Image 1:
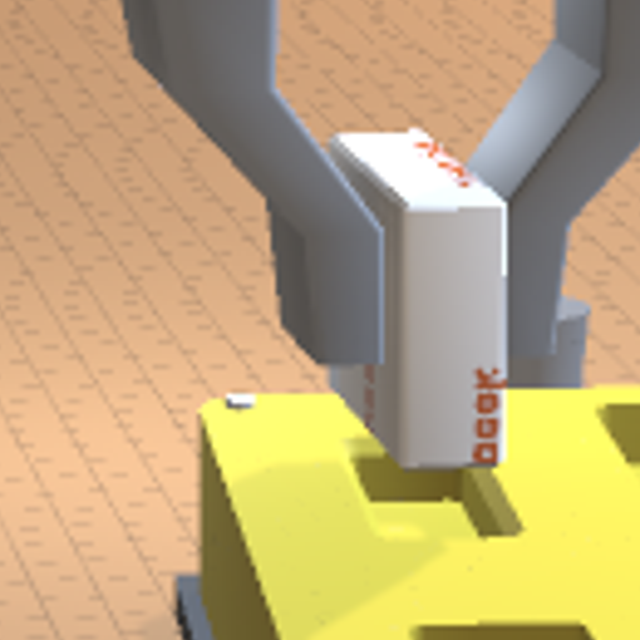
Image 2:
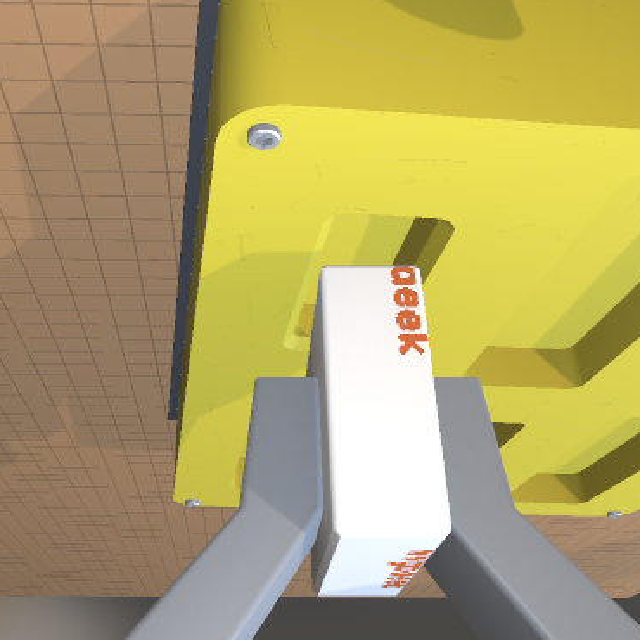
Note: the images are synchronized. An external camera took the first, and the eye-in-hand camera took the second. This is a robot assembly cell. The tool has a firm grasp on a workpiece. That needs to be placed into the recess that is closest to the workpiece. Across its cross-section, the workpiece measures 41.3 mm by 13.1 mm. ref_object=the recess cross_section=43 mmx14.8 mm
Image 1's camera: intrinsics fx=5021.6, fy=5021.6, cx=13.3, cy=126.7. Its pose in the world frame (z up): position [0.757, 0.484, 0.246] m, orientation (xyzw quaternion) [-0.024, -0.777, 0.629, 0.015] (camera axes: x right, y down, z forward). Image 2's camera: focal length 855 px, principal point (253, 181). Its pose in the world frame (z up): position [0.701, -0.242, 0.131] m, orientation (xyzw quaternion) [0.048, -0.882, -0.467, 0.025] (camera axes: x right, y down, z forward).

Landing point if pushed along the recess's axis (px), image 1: (411, 480)
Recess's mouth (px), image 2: (358, 293)
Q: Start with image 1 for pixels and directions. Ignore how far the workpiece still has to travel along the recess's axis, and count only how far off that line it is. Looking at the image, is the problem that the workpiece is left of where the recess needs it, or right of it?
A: It's left of it.
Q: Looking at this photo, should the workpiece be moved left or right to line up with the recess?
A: It should be moved right.
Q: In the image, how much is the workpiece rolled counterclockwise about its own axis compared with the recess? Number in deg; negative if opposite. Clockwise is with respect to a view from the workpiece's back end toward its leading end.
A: 6
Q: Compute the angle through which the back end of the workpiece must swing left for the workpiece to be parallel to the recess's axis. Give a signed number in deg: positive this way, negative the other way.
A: 0
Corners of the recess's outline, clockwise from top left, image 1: (347, 440), (460, 438), (510, 532), (390, 535)
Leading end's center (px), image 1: (412, 426)
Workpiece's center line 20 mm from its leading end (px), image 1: (413, 272)
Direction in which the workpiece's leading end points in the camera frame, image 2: [0.00, -0.83, 0.56]
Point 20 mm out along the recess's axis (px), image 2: (367, 418)
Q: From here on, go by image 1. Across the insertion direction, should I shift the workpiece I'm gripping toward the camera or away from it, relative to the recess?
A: I should shift it toward the camera.
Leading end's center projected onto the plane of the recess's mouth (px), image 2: (351, 286)
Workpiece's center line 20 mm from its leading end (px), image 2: (364, 462)
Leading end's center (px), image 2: (354, 328)
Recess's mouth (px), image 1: (426, 485)
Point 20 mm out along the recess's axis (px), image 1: (428, 331)
